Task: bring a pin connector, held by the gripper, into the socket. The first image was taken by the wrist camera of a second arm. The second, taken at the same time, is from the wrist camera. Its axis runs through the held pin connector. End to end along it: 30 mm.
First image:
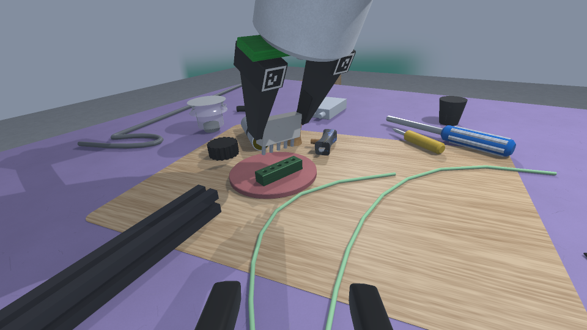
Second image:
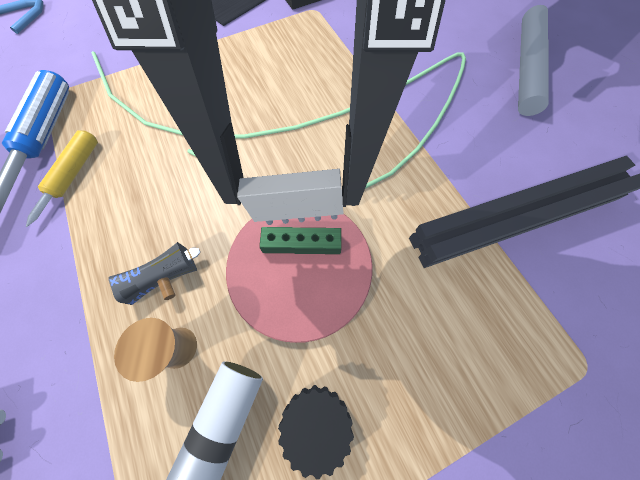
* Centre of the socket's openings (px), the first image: [279, 165]
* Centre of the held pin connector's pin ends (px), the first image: [278, 149]
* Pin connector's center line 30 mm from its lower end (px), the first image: [280, 116]
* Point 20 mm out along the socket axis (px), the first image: [277, 144]
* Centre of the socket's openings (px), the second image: [300, 237]
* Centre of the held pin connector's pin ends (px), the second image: [301, 219]
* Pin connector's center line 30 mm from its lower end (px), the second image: [288, 182]
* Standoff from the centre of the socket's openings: 16.5 mm
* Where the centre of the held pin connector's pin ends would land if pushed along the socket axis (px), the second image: [303, 232]
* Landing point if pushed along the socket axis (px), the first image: [279, 166]
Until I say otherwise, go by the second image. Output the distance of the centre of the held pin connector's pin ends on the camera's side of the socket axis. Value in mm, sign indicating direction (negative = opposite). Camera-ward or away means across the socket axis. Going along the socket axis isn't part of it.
-2.6
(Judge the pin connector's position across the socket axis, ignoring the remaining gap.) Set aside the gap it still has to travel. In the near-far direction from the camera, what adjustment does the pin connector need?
Move it nearer the camera.
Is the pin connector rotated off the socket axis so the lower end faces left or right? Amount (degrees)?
Right, 5°
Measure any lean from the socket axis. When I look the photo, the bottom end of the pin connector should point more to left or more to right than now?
left
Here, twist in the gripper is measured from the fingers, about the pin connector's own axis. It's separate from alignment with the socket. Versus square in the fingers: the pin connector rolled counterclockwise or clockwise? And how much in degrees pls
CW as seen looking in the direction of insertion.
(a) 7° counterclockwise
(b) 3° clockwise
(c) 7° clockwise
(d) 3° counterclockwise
d
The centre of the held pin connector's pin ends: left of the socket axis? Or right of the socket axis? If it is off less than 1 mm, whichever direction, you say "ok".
Right
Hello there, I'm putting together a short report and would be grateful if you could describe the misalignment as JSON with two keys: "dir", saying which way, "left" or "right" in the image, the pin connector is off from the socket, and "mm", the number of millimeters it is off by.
{"dir": "right", "mm": 2.2}
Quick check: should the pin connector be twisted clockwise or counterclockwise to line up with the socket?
clockwise
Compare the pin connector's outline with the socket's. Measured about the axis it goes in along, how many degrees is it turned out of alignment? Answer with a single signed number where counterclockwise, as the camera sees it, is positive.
+3 degrees
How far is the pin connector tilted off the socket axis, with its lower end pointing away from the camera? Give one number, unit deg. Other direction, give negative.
-5
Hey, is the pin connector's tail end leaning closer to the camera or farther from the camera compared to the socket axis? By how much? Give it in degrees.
Farther, 5°
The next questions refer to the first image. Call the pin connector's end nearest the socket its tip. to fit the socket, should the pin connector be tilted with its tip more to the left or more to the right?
right
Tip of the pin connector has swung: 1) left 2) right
1
